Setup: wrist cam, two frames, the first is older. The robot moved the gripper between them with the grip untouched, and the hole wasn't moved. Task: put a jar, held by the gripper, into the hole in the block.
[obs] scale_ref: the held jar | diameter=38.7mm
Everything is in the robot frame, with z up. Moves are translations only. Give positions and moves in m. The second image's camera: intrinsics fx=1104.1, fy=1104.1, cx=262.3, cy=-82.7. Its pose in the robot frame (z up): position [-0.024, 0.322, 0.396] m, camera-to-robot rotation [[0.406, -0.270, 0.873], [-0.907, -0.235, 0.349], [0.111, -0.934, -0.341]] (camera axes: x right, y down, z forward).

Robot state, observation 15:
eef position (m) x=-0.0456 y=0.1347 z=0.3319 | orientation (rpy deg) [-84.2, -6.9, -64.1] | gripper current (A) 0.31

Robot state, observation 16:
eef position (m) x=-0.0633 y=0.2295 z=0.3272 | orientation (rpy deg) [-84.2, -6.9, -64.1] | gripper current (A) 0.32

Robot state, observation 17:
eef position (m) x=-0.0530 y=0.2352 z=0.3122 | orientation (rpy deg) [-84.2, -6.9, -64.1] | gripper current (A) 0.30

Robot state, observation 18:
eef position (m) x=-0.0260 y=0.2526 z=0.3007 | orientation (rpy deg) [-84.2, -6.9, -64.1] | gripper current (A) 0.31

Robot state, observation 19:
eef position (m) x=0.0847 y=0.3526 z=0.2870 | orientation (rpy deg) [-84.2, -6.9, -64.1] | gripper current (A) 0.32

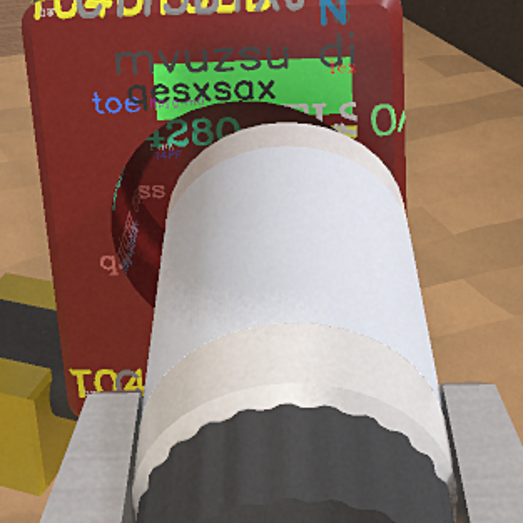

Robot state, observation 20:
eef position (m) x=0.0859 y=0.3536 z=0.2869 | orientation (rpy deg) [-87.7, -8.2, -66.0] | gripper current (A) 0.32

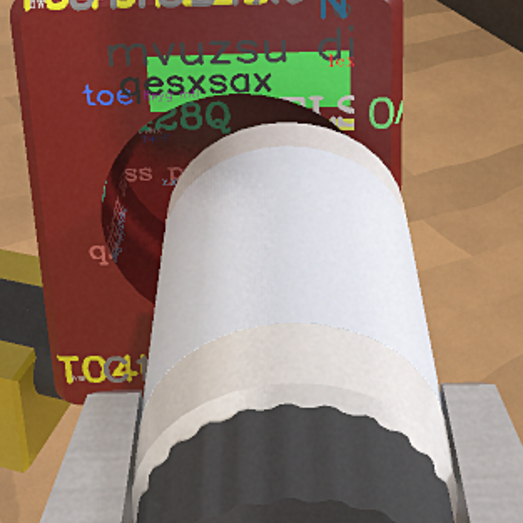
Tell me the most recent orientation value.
[-87.7, -8.2, -66.0]

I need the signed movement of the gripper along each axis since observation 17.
x=0.1389 y=0.1184 z=-0.0253

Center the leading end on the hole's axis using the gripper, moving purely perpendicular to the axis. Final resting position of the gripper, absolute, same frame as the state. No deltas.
x=0.0830 y=0.3601 z=0.2842
